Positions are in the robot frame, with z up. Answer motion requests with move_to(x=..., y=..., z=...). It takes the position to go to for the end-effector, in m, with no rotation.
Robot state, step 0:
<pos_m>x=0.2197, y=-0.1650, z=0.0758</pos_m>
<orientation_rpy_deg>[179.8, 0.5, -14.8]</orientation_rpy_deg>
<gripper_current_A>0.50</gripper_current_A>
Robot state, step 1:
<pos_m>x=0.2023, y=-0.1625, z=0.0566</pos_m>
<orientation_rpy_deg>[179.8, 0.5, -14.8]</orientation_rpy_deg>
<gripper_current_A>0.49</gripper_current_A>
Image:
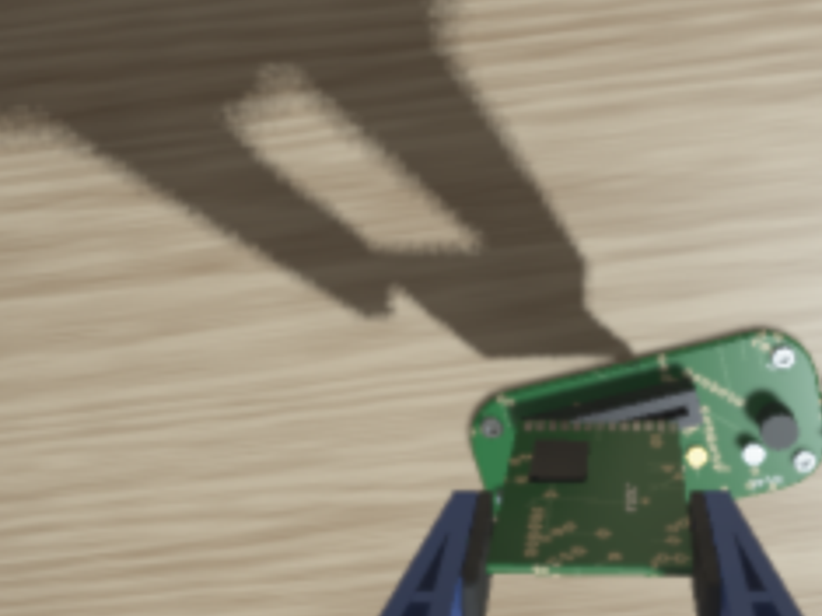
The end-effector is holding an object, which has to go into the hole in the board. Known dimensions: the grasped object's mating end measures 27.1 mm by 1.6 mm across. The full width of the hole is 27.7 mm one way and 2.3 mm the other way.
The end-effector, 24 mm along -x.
move_to(x=0.1783, y=-0.1625, z=0.0566)
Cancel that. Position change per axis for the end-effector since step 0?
x=-0.0174, y=0.0025, z=-0.0192
